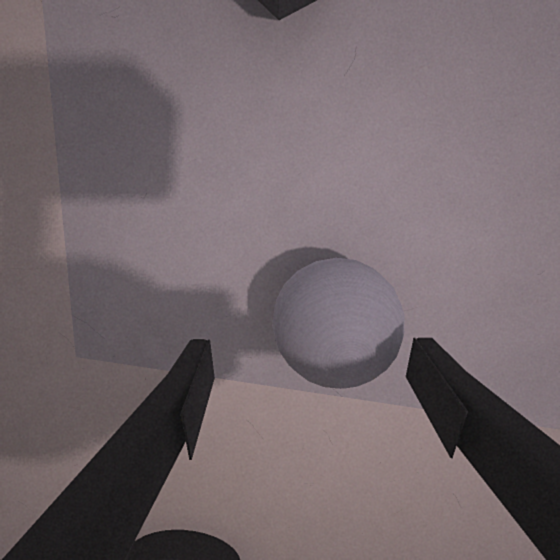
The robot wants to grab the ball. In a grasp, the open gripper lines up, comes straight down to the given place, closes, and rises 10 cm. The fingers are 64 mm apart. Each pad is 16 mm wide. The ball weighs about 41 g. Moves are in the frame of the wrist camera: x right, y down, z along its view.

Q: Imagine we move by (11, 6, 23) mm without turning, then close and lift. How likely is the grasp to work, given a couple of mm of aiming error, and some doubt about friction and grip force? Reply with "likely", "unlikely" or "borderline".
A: likely

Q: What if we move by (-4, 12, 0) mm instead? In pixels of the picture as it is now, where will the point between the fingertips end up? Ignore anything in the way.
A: (297, 394)

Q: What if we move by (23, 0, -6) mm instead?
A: (389, 363)
